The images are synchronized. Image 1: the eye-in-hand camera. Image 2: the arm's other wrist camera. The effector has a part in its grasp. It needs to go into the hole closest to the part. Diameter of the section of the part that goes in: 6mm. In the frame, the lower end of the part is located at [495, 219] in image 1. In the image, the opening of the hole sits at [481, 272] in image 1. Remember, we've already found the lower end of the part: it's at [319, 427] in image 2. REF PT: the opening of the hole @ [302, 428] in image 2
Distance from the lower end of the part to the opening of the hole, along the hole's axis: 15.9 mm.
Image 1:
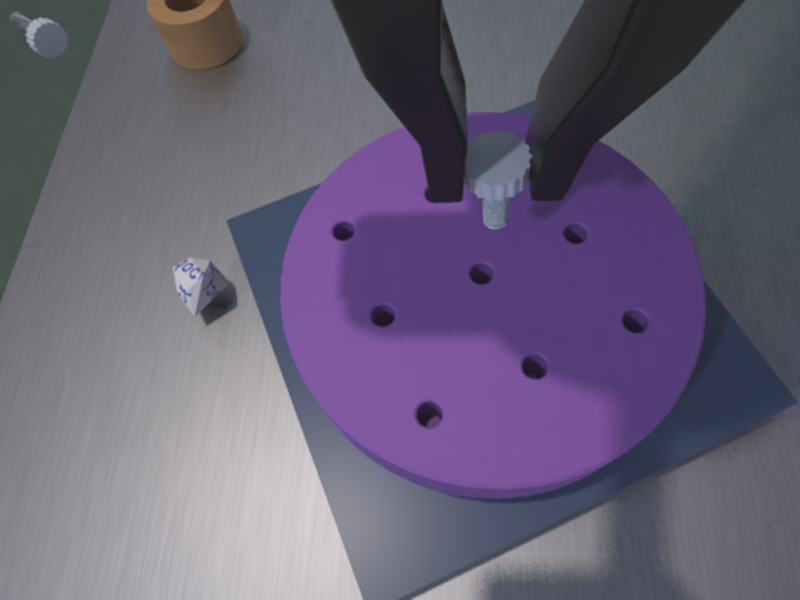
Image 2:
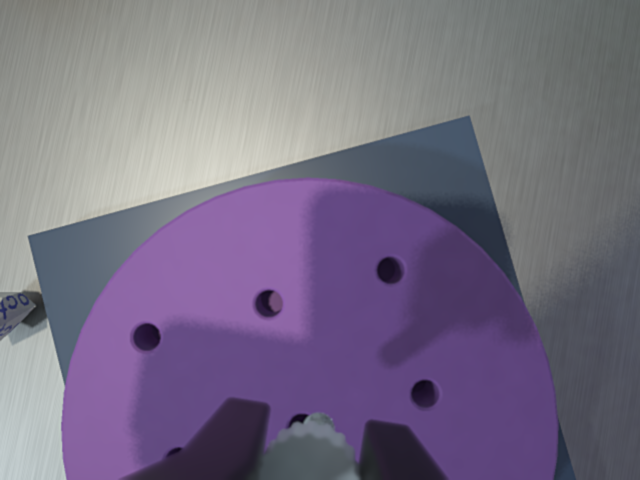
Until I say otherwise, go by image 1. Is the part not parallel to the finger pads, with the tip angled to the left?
No

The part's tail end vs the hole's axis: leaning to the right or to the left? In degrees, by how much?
4.7° left

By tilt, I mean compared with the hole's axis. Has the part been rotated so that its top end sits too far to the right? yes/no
no

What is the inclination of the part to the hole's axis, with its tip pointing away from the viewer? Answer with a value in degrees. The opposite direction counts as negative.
1.0

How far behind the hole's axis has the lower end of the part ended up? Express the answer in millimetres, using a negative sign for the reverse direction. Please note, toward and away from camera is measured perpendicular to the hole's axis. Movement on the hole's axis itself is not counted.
6.5

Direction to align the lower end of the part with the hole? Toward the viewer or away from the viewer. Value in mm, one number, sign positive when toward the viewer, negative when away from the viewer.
6.5

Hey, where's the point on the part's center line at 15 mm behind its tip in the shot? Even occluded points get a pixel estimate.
[495, 181]

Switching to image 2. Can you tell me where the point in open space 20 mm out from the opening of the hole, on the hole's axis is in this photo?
[299, 468]

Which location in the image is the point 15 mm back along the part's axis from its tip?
[312, 461]

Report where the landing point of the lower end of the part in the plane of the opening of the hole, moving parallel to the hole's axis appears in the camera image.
[318, 402]

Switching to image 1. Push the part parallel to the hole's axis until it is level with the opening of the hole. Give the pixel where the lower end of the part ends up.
[490, 252]
